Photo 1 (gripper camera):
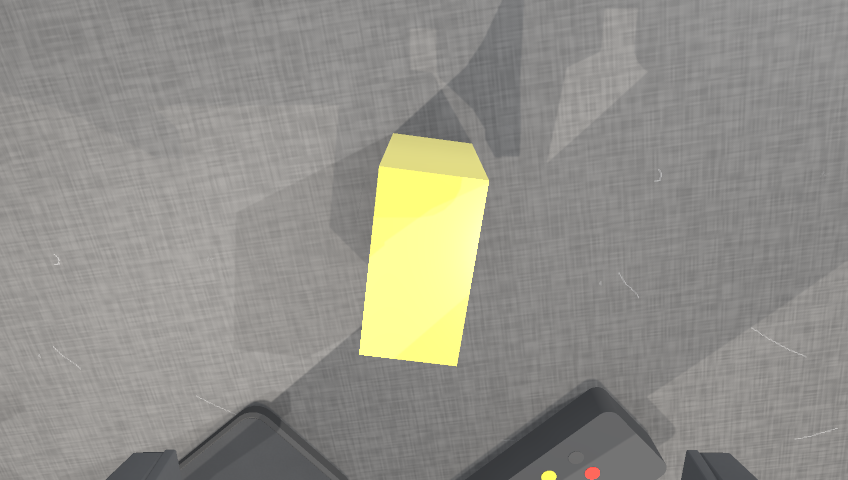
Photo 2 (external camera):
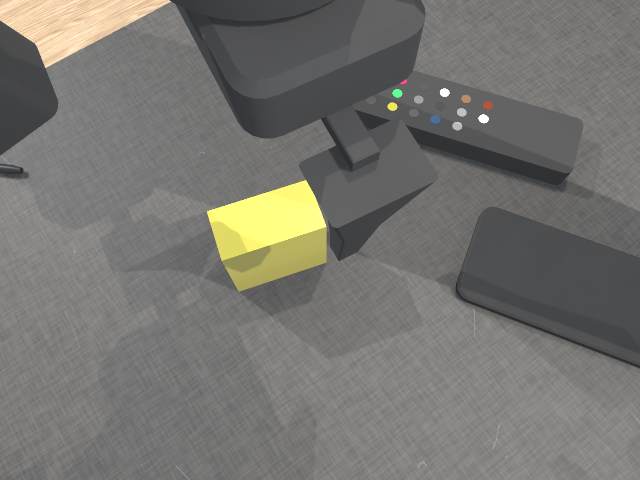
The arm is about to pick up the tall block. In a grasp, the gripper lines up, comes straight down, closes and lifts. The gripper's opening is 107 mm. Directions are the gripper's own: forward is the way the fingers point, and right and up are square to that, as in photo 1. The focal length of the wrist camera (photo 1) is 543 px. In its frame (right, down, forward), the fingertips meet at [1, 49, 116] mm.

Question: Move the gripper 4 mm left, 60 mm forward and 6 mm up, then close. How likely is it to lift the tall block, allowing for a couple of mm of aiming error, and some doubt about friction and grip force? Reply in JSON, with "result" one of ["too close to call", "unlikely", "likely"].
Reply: {"result": "too close to call"}
